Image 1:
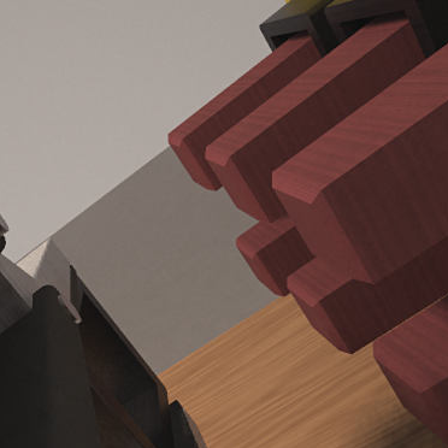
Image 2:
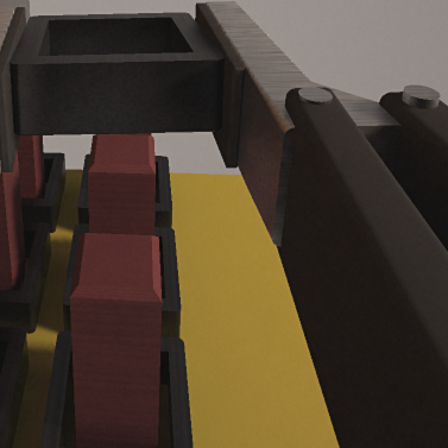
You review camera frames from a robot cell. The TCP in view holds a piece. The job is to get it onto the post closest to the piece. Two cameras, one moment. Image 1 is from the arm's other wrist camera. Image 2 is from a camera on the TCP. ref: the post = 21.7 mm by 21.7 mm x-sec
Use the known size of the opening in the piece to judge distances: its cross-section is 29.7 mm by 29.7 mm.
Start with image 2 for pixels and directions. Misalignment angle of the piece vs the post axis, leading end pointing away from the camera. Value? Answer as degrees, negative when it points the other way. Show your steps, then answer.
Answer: Leading end at [113, 96]
10 mm back along its center line: [112, 52]
If it were straight, that would be at [113, 54]
The difference has a component of 2.2 px away from the camera
At about 1.85 px/mm, that's 2.2 / 1.85 = 1.2 mm
Its tail end leans asin(1.2 / 10) = 7° that way, so its leading end points toward the camera
So: -7
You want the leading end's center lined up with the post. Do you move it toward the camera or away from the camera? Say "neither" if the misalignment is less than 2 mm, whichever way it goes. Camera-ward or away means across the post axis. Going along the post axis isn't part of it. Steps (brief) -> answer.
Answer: Image 2: leading end at [113, 96], post at [117, 258]
Image 1: leading end at [121, 368], post at [311, 231]
Let g be the gap along the axis, d the offset away from image 2's camera, and s the offset to the right in image 2
s ≈ -0.6 mm
In image 2 it looks 33.3 mm out along the axis: 0.73 g + 0.69 d = 33.3
In image 1 it looks 45.3 mm out along the axis: 0.98 g + 0.2 d - 0.09 s = 45.3
Solving: g = 46.3 mm, d = -0.7 mm
So: neither
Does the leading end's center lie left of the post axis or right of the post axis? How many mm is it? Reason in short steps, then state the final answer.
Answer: Leading end at [113, 96], post at [117, 258]
Gap along the axis ≈ 46.5 mm
Pushed straight on, it lands at [114, 260]
Its miss has a component of 2.3 px left
Scale that way ≈ 3.98 px/mm
Offset = 2.3 / 3.98 = 0.6 mm
So: 0.6 mm left
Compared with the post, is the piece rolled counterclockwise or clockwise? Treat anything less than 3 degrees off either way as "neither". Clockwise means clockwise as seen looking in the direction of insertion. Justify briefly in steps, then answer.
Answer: Across its leading end, its midline runs from [24, 97] to [202, 94]
Matched to the post, that would run from [25, 95] to [204, 96]
So it's rolled about 5° counterclockwise
So: counterclockwise
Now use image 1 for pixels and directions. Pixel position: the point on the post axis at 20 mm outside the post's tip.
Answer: [224, 291]
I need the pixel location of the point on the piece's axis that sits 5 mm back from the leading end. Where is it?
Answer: [102, 379]
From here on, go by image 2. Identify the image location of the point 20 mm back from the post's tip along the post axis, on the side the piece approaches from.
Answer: [116, 192]
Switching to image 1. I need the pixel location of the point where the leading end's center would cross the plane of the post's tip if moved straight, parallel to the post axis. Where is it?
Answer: [314, 234]
